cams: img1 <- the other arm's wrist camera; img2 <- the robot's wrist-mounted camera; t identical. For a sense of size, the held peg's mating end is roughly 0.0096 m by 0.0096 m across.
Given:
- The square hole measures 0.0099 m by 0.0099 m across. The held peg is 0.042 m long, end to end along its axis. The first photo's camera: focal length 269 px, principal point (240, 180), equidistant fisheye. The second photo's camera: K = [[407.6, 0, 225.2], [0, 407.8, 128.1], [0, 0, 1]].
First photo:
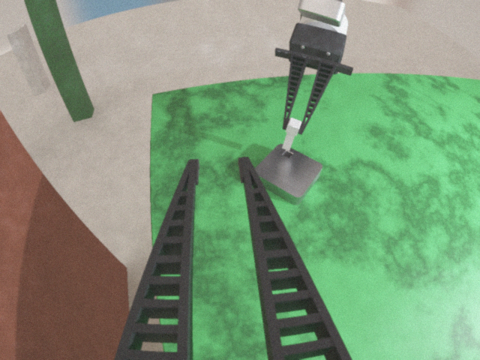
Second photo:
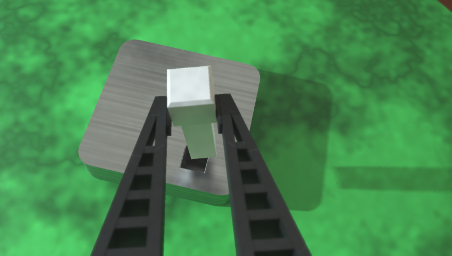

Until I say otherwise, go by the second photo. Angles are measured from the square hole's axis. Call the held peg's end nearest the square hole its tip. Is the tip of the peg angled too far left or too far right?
Too far right
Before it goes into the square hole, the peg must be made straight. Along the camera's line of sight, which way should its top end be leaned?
Toward the camera
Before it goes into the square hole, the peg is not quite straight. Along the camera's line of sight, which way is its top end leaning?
Away from the camera
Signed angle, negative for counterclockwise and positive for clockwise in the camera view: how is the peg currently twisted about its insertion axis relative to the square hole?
-16.2°
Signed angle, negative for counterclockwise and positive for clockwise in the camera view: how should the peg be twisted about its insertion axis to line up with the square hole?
16.2°
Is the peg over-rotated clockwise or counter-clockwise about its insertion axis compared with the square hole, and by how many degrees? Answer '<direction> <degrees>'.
counter-clockwise 16.2
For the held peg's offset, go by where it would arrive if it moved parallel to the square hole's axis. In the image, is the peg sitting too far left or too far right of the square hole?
Right
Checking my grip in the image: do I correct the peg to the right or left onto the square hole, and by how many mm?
Left, 3 mm
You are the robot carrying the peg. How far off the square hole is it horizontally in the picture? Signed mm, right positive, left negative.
+3 mm
